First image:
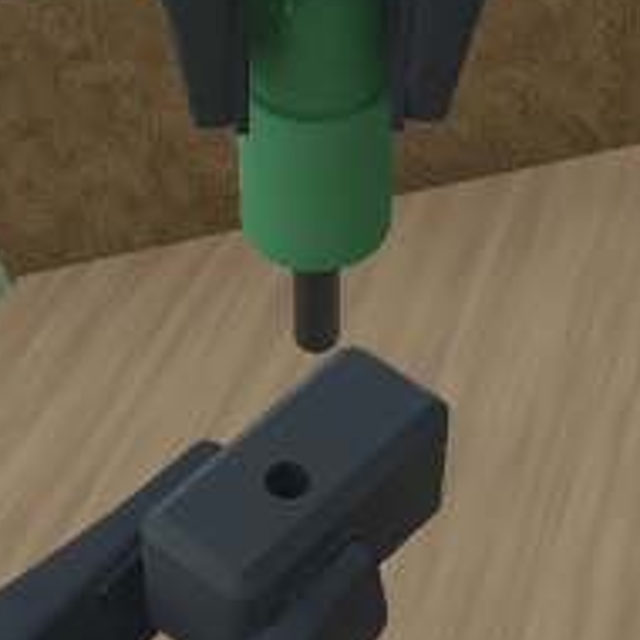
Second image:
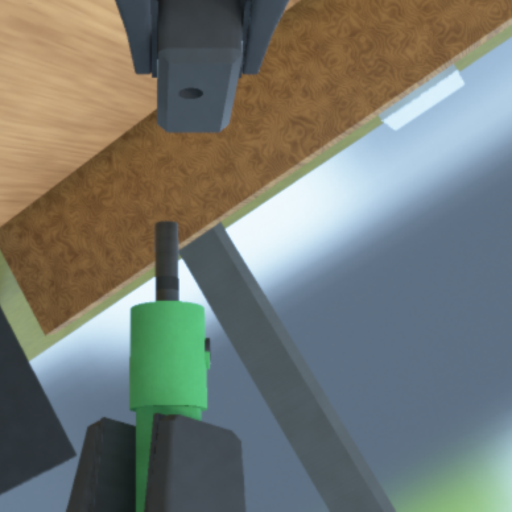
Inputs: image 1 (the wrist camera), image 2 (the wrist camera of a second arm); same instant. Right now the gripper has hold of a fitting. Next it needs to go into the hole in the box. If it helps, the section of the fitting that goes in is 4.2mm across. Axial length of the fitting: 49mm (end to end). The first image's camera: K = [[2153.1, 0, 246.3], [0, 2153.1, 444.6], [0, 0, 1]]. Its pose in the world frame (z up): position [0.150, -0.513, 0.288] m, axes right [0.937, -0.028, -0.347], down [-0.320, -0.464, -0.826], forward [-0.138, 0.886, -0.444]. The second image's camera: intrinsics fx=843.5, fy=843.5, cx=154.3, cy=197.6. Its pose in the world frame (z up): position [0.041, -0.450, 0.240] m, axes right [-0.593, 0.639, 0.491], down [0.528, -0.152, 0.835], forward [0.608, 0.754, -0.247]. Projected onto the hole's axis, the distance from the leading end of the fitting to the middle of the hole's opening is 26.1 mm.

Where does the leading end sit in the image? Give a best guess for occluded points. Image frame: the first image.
(316, 336)
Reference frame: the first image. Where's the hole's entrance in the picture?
(287, 480)
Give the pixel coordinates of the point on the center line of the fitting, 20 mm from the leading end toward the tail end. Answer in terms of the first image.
(316, 175)
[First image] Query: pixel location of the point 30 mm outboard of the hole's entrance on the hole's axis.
(288, 272)
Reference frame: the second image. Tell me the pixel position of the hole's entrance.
(190, 93)
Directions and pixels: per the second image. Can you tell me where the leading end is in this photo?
(166, 224)
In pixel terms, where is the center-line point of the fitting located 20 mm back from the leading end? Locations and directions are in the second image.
(167, 337)
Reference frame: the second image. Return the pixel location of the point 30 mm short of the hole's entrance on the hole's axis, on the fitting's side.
(193, 247)
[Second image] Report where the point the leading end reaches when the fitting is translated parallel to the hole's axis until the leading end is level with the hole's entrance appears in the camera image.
(165, 90)
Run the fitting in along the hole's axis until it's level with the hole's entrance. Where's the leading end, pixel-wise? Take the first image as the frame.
(313, 513)
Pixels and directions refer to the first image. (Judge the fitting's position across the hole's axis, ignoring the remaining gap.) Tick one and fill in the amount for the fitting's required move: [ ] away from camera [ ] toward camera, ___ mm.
Away from camera, 4.2 mm
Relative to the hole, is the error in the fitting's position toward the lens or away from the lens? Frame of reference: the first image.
Toward the lens
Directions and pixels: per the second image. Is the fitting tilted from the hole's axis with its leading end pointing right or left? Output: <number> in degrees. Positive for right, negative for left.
0
